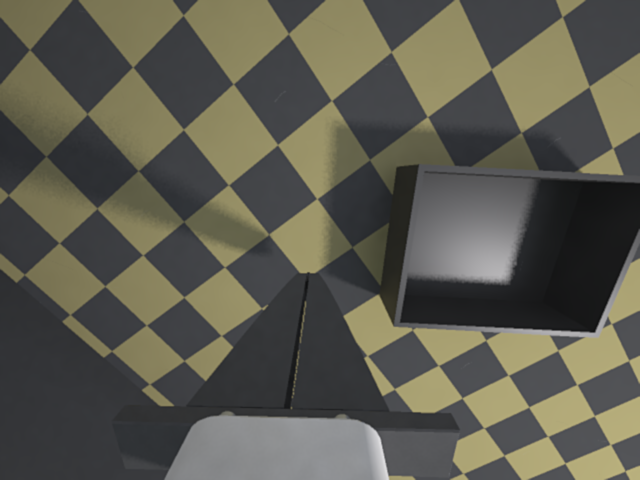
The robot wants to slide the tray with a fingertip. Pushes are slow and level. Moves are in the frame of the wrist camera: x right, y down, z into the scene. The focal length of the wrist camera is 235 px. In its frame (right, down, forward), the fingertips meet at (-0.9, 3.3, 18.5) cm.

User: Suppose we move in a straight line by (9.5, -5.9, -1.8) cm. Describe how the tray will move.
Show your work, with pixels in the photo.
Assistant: The push goes from (308, 282) to (440, 204).
In the photo, it goes mostly right.
The center of mass is at (487, 246). Projected to the push's height, it's at (504, 253).
The push's line passes above the center of mass.
Pushing right, above the center of mass, turns it clockwise.
Answer: It slides, and turns clockwise by about 15° (seen from above).

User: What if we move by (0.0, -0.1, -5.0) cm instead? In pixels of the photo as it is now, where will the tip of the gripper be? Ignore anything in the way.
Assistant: (304, 296)

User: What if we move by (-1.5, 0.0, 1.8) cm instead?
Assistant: (291, 278)

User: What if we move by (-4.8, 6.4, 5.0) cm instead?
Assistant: (262, 337)

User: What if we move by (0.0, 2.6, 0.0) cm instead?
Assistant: (308, 315)

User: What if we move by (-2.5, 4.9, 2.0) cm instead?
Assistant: (280, 334)
